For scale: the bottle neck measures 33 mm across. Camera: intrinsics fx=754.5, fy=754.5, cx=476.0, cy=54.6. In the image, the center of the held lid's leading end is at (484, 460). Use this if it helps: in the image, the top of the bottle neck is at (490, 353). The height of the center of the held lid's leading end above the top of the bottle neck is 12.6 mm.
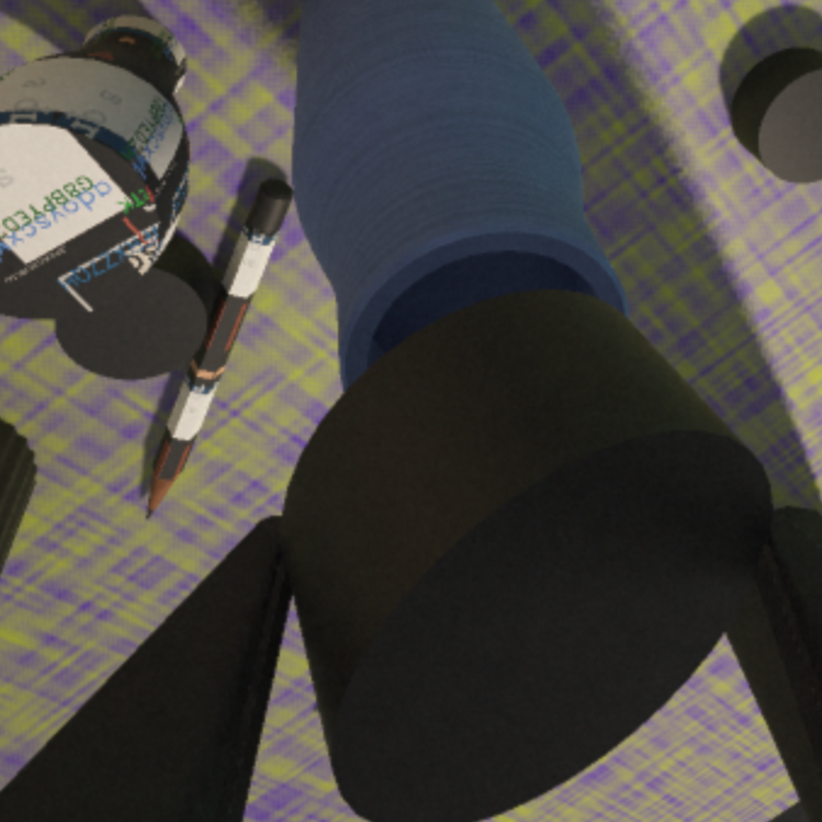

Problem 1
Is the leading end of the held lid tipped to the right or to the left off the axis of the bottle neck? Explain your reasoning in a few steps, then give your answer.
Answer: Leading end at (484, 460)
10 mm back along its center line: (534, 554)
If it were straight, that would be at (508, 563)
The difference has a component of 28.0 px to the right
At about 12.08 px/mm, that's 28.0 / 12.08 = 2.3 mm
Its back end leans asin(2.3 / 10) = 13° that way, so its leading end points to the left
Answer: left
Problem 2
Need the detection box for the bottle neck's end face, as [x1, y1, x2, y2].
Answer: [345, 232, 625, 459]
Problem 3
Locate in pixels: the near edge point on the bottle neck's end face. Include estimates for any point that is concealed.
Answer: (461, 239)
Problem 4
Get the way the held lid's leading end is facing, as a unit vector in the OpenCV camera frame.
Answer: [-0.42, -0.34, 0.84]
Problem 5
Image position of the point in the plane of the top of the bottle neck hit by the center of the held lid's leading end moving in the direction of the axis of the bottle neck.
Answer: (461, 362)
